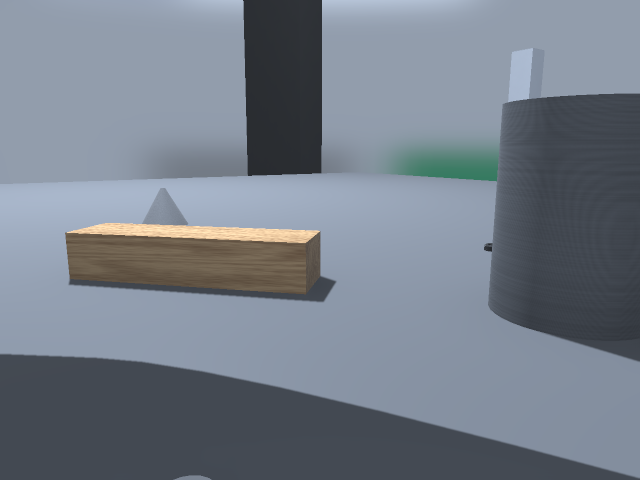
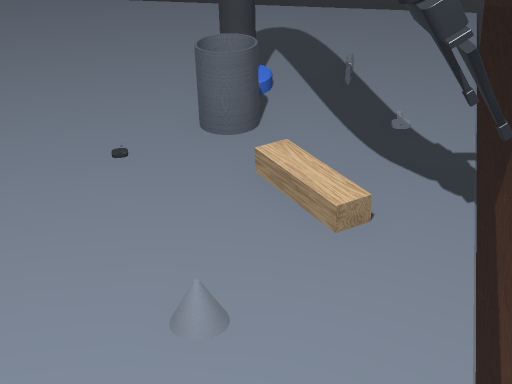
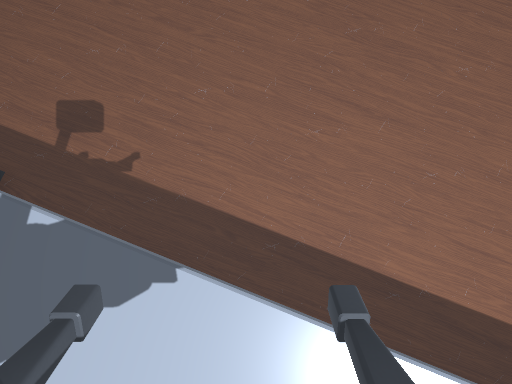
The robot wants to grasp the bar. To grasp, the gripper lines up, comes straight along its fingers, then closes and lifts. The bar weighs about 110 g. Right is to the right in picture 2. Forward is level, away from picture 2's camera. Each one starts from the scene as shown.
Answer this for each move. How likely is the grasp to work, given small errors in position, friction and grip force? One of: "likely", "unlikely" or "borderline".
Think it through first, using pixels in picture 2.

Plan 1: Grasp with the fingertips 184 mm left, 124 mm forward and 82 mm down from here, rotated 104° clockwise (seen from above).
Open fingertips: (250, 147) and (314, 148)
Their height above the table: 22 mm
Way in: clear.
The fingers overlap it by 10 mm from their tips.
They meet a corner or a slope.
That's too steep for friction to hold.
Answer: unlikely

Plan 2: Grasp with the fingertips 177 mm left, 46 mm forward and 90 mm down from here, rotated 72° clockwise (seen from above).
Open fingertips: (260, 196) and (322, 180)
Their height above the table: 14 mm
Way in: a finger hits the bar at (320, 161).
Answer: unlikely

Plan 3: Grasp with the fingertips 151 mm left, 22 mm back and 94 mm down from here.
Open fingertips: (315, 207) and (330, 245)
Their height above the table: 10 mm
Way in: a finger hits the bar at (309, 190).
Answer: unlikely
